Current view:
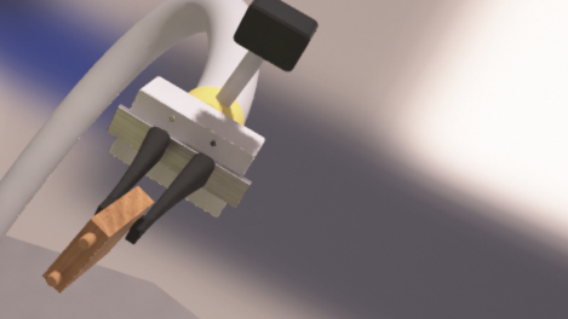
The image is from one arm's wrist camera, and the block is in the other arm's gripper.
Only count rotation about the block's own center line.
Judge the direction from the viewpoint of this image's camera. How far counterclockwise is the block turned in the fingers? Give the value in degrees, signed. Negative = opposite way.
-12

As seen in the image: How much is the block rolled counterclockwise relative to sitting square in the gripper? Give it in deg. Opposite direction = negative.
-12

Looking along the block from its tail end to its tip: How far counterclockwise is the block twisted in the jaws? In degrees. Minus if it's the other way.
12
